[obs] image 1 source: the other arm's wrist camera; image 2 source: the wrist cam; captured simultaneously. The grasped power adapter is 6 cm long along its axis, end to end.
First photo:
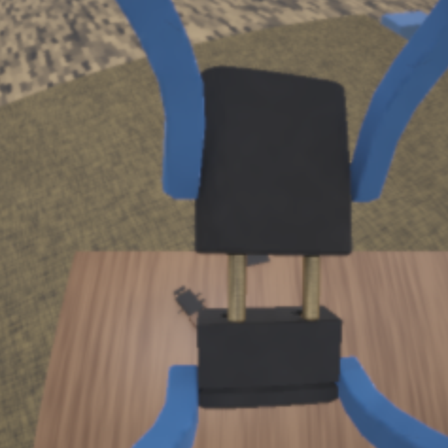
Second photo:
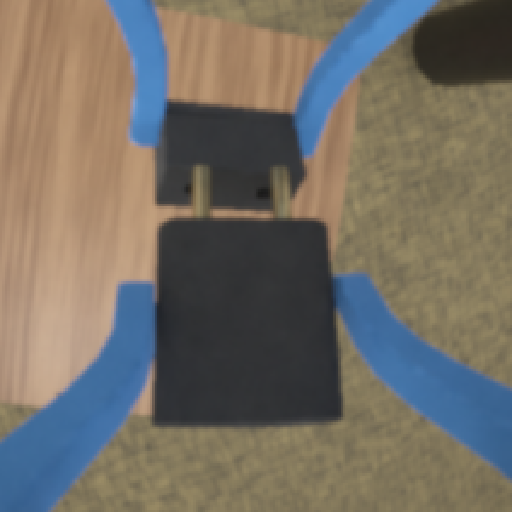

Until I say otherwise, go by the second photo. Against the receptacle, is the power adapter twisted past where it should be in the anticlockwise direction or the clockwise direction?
anticlockwise

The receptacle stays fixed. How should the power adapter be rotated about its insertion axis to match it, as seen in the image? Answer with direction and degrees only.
clockwise 10 degrees

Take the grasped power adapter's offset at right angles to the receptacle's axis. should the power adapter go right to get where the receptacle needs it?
no

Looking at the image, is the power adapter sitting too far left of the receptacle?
No

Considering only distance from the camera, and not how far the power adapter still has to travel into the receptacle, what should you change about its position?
Move it farther from the camera

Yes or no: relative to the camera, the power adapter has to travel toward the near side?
No

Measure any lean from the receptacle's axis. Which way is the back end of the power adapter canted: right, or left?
It's canted left.

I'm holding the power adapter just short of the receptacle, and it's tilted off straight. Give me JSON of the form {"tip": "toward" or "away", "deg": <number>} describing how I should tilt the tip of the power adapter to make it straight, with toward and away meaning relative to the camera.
{"tip": "away", "deg": 7}

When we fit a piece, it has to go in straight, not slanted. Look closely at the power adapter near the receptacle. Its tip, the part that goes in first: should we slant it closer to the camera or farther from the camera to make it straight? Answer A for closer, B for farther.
B
